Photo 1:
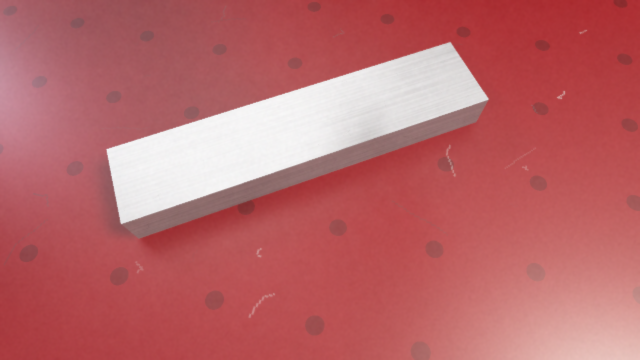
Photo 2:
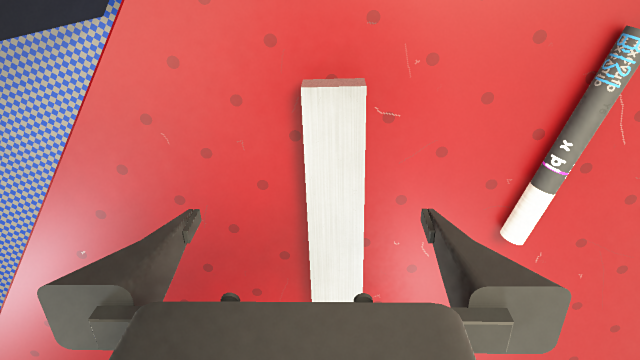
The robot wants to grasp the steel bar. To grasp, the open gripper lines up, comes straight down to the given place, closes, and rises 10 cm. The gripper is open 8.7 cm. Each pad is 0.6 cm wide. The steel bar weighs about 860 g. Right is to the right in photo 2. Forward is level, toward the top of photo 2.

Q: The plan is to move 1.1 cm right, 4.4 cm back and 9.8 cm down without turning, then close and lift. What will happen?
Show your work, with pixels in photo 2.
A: Open fingertips: (267, 193) and (402, 193)
Their height above the table: 1.0 cm
Way in: clear.
The fingers overlap it by 0.8 cm from their tips.
Width at the pads: 3.5 cm
Once gripped, the pads press on it head-on.
Weight: about 860 g
Center of mass: (335, 207), 1.1 cm horizontally from the middle of where it's gripped
The pads can hold that.
Answer: It's held firmly, and lifts cleanly.

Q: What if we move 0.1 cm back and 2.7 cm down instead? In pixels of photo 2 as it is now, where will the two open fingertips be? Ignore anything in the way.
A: (217, 184) and (409, 184)

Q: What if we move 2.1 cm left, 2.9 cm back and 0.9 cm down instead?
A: (168, 257) and (362, 258)

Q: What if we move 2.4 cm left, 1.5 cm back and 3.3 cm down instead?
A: (173, 204) and (353, 203)
